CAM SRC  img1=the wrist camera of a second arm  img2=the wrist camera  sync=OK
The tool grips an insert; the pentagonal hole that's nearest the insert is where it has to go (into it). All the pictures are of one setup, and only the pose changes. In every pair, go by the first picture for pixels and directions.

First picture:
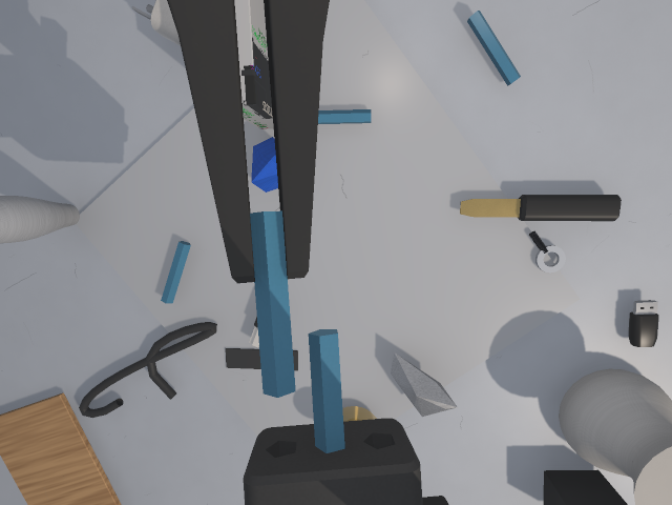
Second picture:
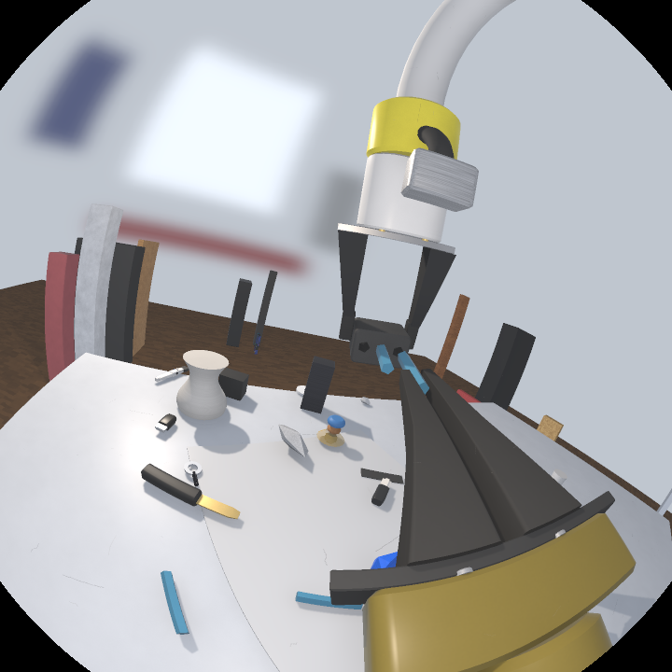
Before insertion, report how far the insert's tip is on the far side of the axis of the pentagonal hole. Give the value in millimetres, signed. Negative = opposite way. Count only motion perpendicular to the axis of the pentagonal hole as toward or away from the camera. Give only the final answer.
-4.4

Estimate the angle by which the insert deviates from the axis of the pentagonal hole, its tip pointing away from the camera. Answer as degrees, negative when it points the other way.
3
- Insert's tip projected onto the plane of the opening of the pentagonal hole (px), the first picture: (284, 456)

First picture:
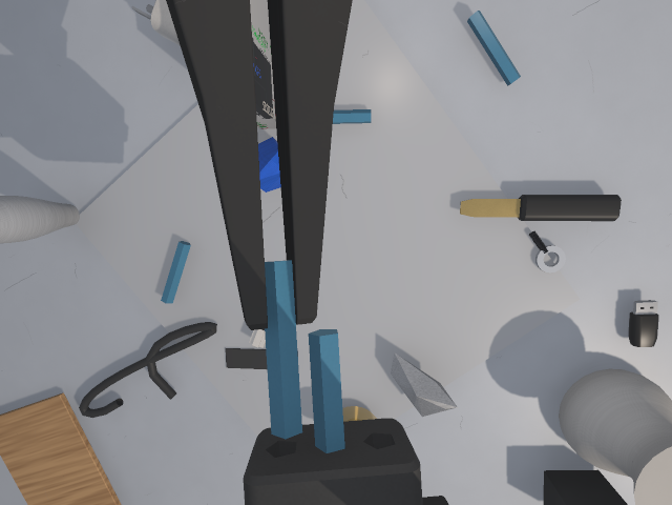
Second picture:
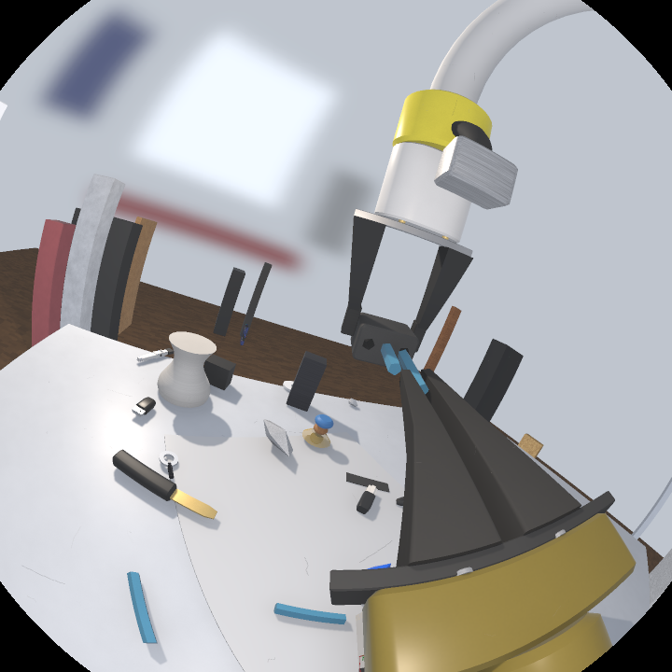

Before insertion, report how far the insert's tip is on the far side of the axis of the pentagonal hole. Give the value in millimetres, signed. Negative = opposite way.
-0.4

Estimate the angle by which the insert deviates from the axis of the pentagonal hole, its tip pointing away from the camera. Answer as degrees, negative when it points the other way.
0
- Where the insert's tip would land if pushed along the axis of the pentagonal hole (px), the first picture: (288, 448)

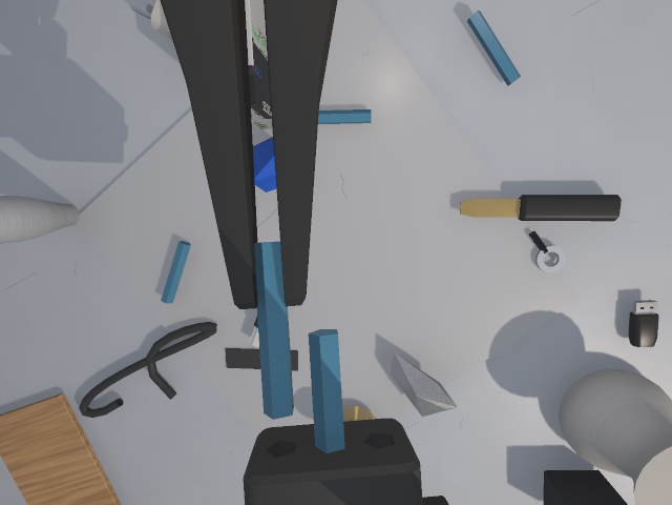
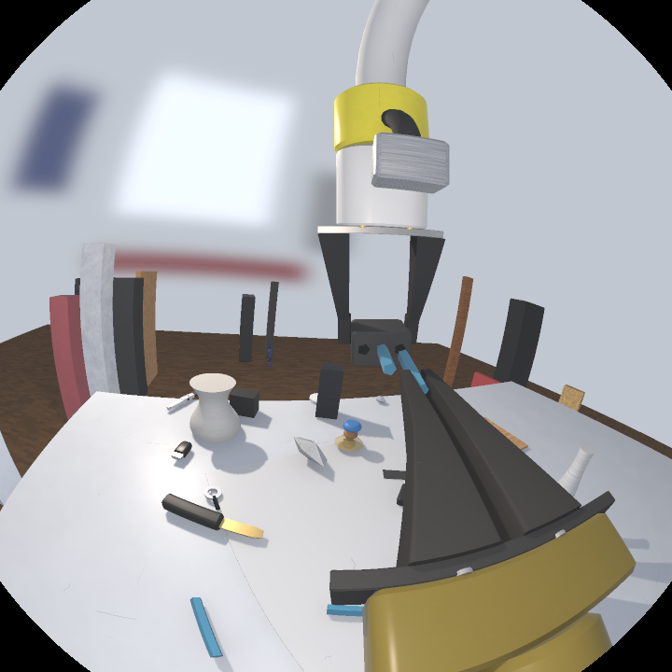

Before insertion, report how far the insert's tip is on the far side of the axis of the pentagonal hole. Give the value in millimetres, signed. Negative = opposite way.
0.0

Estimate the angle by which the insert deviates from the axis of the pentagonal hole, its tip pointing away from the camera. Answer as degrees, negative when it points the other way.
0
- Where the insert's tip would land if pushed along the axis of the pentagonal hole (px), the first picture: (282, 448)

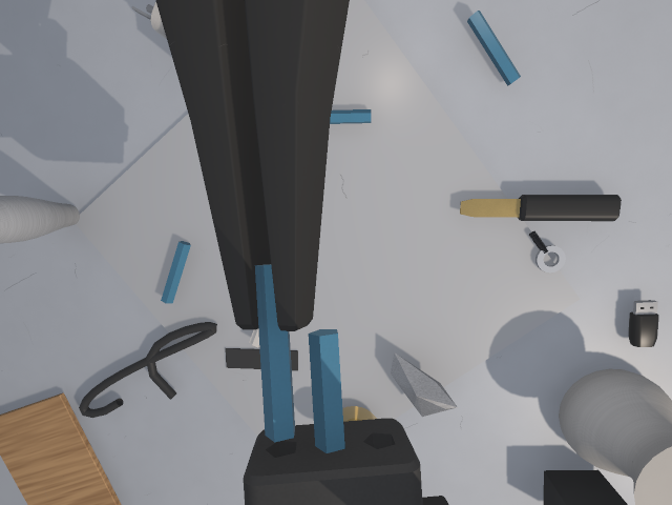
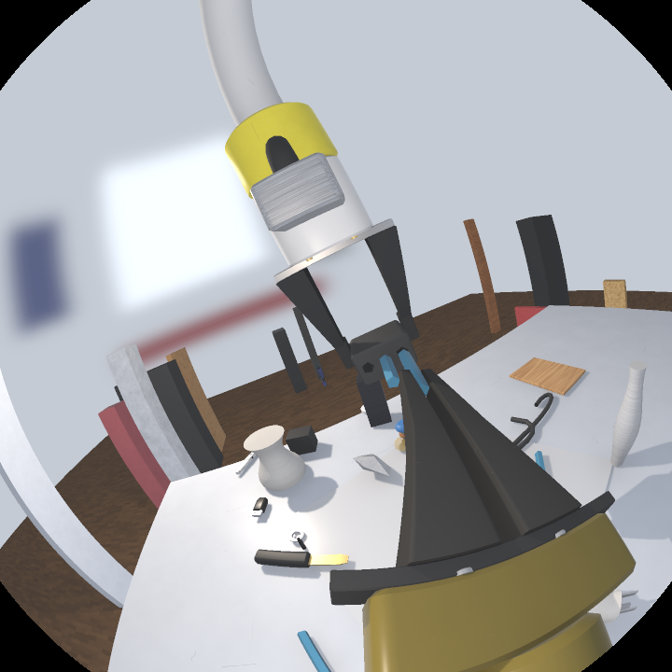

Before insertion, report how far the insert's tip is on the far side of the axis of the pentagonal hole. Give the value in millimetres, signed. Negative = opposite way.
0.1

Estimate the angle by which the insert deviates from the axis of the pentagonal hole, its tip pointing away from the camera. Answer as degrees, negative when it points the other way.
0
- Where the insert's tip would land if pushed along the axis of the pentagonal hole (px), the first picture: (282, 448)
